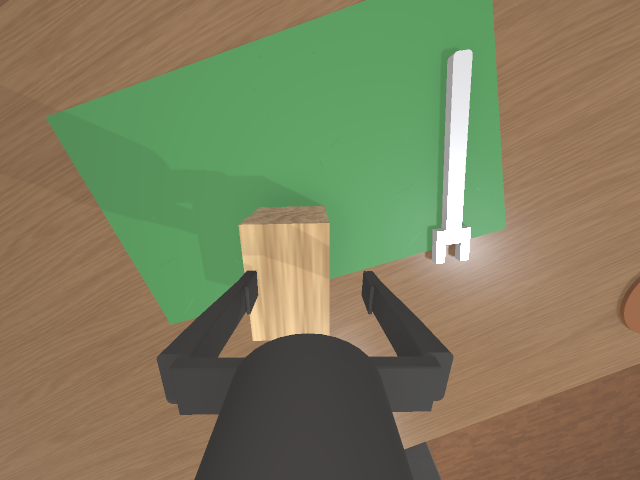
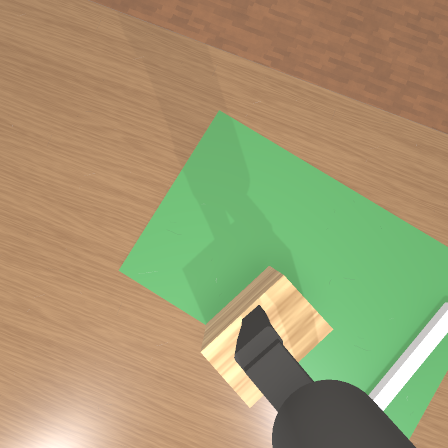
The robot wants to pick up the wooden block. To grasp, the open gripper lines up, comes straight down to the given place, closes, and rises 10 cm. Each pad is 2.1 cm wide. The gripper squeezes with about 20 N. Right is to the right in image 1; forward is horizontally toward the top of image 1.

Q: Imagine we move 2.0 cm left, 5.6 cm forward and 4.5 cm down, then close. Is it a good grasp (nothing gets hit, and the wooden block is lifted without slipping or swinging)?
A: No

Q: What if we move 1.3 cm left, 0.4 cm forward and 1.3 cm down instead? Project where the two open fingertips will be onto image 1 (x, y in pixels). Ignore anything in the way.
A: (245, 271) and (343, 271)

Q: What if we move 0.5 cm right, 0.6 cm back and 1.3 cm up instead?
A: (261, 300) and (372, 300)

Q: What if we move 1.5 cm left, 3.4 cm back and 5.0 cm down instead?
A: (256, 289) and (335, 290)

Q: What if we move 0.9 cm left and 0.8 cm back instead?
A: (246, 292) and (350, 292)

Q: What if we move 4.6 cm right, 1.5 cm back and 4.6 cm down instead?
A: (318, 273) and (399, 273)

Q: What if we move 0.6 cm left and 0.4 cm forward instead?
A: (249, 277) and (355, 278)

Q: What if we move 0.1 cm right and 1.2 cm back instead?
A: (260, 296) and (363, 297)

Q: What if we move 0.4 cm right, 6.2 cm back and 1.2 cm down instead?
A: (270, 338) and (359, 338)
